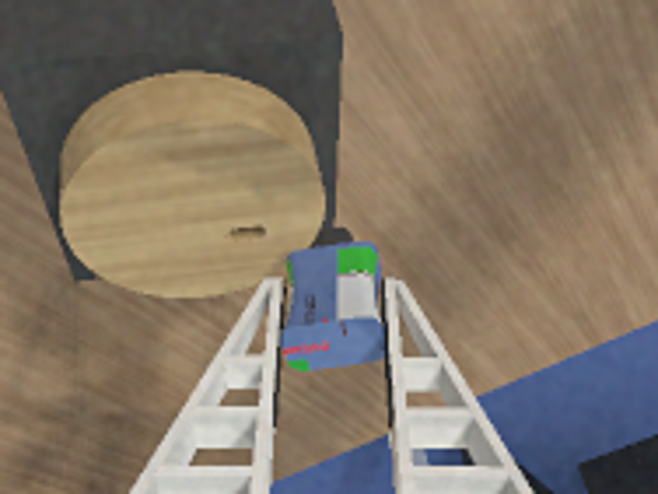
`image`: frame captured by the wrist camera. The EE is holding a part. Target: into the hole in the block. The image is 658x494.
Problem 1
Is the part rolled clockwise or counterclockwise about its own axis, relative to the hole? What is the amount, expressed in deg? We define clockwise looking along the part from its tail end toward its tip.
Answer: Unclear from this view: somewhere between 18.0° clockwise and 18.0° counterclockwise. I'd look again from closer, or from another side.
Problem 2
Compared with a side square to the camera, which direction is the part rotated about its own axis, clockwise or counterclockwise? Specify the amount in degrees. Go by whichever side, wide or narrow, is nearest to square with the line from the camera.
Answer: Unclear from this view: probably between 13.0° clockwise and 24.0° counterclockwise. I'd look again from closer, or from another side.
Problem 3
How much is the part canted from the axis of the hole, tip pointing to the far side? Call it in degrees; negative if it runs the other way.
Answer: 15.5
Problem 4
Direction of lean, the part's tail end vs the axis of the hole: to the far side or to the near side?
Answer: Near side
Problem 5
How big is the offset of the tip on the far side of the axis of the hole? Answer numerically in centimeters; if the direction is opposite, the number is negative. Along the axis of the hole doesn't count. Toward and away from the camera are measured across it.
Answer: -0.68
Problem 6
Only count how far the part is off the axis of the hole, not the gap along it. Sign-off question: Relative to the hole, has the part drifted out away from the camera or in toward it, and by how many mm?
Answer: In toward the camera, 6.8 mm
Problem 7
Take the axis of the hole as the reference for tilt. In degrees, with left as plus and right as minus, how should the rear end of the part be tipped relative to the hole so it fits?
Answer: -8.9°
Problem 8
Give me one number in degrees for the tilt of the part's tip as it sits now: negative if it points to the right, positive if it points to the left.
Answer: -8.9°
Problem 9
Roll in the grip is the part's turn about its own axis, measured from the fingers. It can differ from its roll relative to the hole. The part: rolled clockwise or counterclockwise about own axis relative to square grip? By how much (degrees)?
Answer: Can't tell exactly from this view: probably between 18.0° clockwise and 18.0° counterclockwise. I'd look again from closer, or from another side.
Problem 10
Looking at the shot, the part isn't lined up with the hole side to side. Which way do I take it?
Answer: Left
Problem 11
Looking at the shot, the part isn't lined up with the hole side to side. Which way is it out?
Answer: Right
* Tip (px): (334, 232)
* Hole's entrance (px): (246, 234)
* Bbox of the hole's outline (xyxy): [227, 227, 265, 241]
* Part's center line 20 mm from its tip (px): (334, 287)
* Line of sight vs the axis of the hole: 49.7°
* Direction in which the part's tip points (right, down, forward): [0.00, -0.66, 0.75]
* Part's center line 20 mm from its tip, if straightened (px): (350, 301)
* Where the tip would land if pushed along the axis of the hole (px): (326, 200)
